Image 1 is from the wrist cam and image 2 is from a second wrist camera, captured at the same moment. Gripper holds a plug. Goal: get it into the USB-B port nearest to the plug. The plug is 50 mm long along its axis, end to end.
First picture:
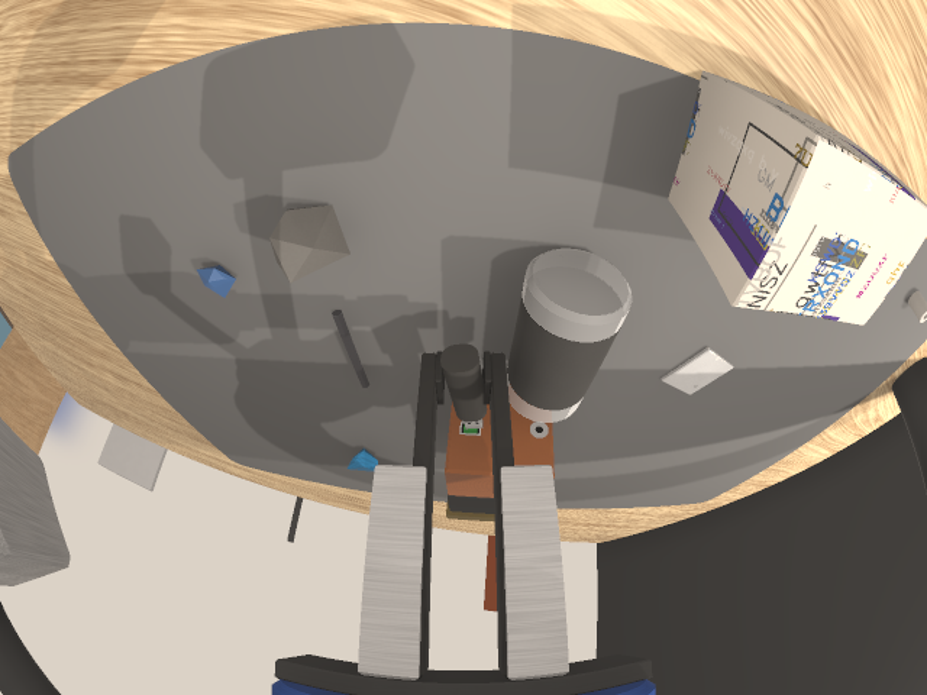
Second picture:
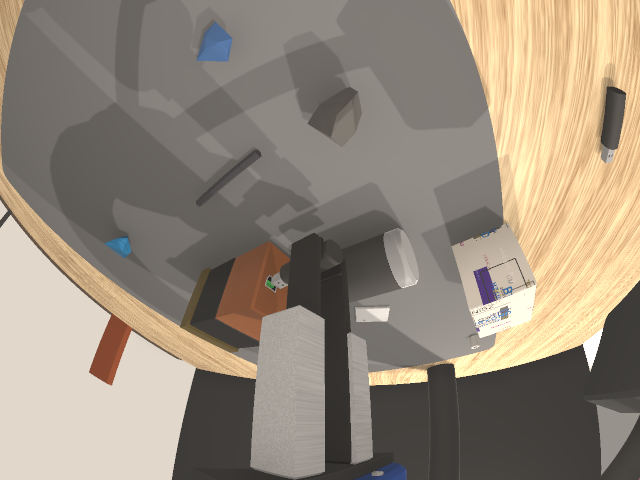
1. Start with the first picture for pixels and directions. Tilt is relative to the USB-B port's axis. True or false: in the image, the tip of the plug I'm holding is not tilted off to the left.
True
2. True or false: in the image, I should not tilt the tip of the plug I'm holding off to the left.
False
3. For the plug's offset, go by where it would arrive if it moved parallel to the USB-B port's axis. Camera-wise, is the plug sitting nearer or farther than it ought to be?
farther
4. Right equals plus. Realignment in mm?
-1.7 mm
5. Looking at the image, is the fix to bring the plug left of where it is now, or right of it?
The fix is to bring it left.
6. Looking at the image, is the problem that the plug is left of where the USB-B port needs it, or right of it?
It's right of it.
